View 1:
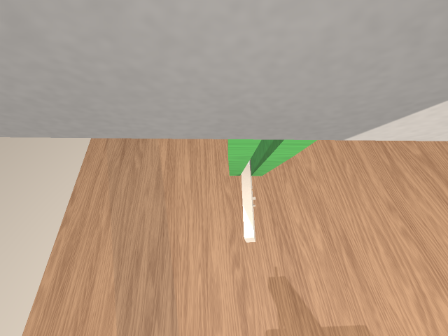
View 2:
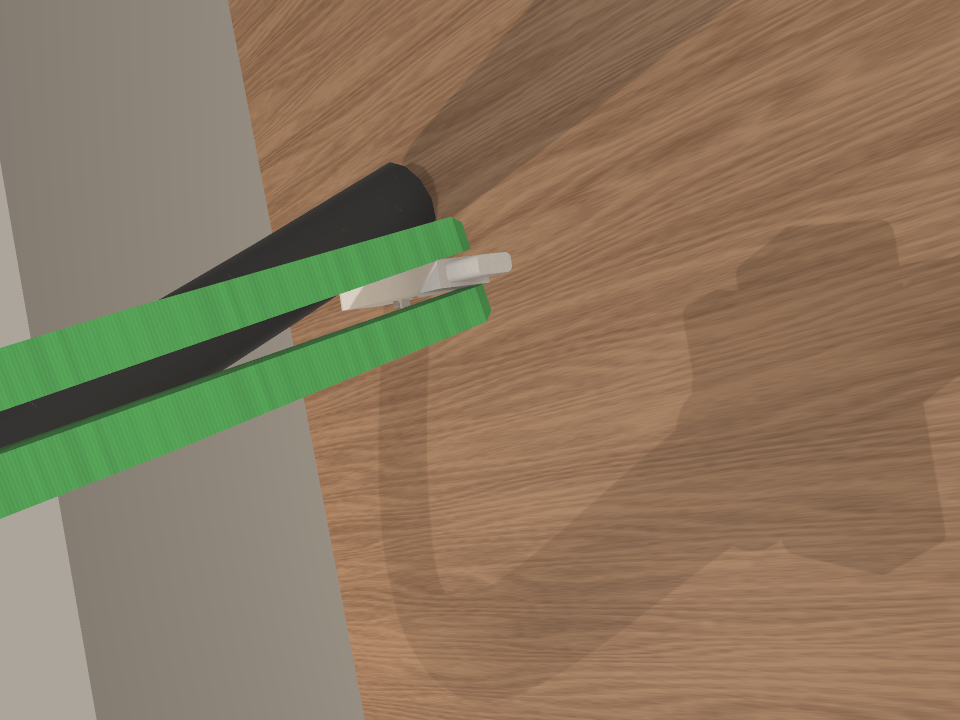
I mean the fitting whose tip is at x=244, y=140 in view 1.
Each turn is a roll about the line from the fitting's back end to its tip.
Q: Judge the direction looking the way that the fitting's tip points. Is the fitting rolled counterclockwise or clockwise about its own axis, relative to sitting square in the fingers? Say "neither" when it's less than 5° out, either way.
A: counterclockwise
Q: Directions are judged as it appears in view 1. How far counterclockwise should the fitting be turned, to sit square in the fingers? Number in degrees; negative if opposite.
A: -12
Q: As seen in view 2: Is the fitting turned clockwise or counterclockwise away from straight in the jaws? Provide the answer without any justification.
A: clockwise
